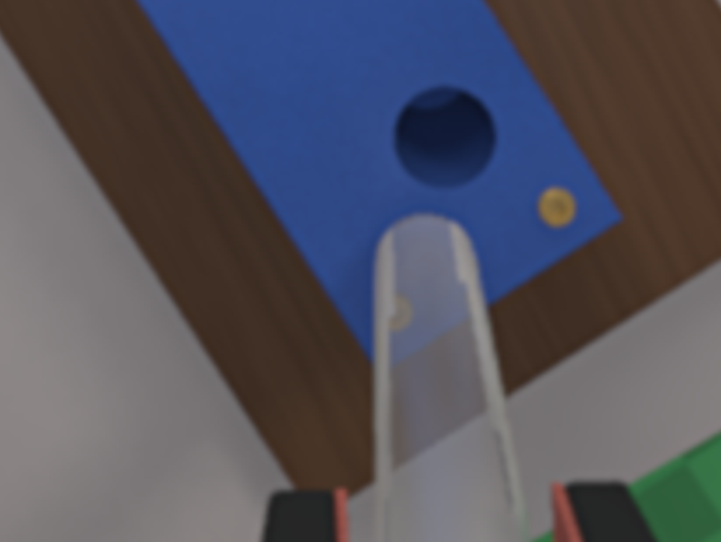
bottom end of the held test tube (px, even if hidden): (425, 261)
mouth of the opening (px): (444, 137)
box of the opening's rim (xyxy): [393, 86, 496, 188]

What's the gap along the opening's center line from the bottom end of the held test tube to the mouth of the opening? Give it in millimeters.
Unclear when looking along the axis: roughly 0 to 12 mm. A side view would help.
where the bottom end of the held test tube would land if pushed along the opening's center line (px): (423, 251)

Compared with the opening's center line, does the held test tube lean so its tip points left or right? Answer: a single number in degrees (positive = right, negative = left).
1

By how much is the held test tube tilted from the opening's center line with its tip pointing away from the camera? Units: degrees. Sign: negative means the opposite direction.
-1

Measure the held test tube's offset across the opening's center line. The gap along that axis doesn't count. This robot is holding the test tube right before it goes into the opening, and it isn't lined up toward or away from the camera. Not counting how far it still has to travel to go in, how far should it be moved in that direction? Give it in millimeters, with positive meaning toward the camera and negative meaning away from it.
+12 mm

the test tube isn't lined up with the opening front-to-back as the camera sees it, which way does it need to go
forward, toward the camera
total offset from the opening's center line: 13 mm
